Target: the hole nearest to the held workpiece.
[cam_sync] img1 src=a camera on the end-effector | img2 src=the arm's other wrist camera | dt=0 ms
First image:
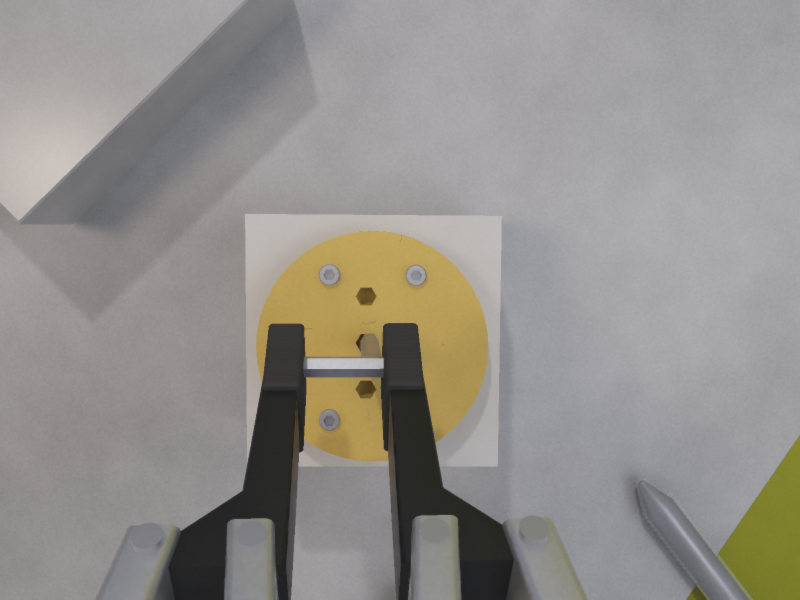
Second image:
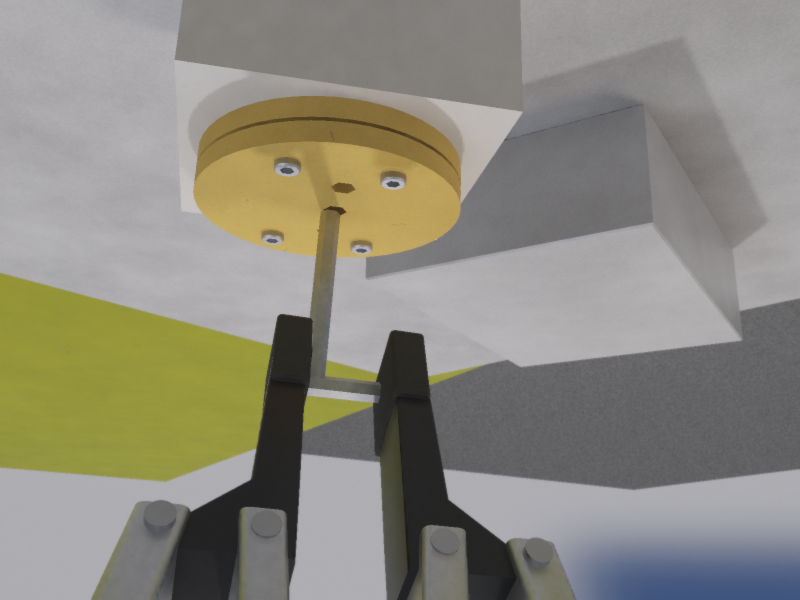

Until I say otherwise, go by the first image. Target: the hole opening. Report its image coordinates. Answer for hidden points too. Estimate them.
(366, 343)

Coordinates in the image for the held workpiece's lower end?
(369, 340)

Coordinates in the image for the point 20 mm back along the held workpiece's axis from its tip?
(370, 353)

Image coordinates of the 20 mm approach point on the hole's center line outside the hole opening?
(363, 355)

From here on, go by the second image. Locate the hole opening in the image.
(335, 211)

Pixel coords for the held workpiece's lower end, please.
(330, 212)

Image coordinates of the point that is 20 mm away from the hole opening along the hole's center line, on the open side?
(329, 299)

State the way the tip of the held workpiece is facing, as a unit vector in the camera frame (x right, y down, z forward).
[0.06, -0.94, 0.34]

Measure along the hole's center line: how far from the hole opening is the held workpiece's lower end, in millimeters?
0 mm

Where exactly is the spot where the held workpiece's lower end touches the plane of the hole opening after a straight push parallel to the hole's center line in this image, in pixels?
(330, 211)

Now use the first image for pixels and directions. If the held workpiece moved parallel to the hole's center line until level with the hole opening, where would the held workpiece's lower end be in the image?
(369, 340)

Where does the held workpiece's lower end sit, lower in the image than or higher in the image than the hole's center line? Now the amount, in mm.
1 mm higher

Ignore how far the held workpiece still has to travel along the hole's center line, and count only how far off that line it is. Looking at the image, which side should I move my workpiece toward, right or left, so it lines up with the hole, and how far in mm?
Left, 1 mm

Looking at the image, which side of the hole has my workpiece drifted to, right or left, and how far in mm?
Right, 1 mm

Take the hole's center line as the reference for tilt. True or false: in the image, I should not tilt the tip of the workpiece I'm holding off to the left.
True

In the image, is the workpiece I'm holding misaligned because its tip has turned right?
No

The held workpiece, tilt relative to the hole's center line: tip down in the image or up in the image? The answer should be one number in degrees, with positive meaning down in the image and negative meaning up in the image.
0

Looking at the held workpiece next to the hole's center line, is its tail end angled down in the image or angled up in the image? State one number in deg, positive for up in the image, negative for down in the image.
0
